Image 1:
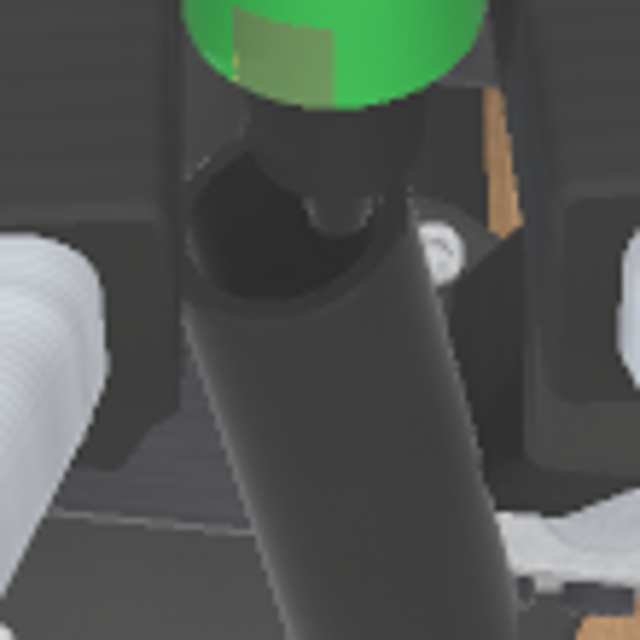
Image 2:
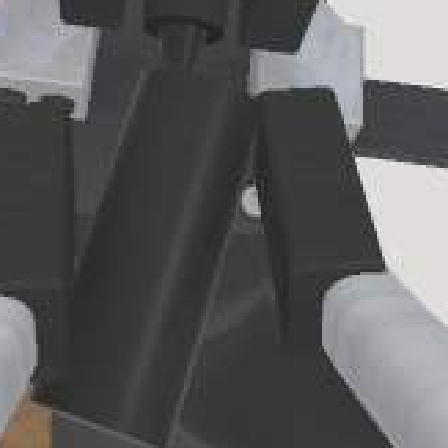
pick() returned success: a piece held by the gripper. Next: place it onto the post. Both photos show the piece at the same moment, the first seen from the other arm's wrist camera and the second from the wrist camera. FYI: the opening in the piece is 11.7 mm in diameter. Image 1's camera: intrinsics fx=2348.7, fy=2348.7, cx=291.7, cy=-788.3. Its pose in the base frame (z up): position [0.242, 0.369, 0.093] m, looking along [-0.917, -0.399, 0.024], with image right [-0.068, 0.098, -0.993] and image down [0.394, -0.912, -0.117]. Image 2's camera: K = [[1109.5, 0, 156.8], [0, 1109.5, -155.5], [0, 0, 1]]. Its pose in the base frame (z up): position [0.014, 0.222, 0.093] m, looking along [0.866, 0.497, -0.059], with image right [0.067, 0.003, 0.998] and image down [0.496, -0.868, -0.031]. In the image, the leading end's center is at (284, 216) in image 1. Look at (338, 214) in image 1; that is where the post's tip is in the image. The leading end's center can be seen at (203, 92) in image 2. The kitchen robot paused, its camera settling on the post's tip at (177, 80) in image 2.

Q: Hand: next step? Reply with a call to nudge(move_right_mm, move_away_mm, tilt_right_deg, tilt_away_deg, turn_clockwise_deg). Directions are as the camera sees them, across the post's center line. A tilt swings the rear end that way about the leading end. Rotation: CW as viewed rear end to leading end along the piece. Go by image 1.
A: nudge(3.1, -1.4, -11, -1, 0)
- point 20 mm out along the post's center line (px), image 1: (344, 461)
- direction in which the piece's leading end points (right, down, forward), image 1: [-0.21, -0.89, -0.40]
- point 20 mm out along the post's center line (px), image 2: (155, 258)
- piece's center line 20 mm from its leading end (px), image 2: (148, 266)
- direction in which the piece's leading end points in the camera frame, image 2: [0.31, -0.82, 0.48]
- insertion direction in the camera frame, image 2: [0.12, -0.87, 0.49]
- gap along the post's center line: 1.5 mm
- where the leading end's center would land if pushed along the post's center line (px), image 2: (204, 80)
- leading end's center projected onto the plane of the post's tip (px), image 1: (283, 196)
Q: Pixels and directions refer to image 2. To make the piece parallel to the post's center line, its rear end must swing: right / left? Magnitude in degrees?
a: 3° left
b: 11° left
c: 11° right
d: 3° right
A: c
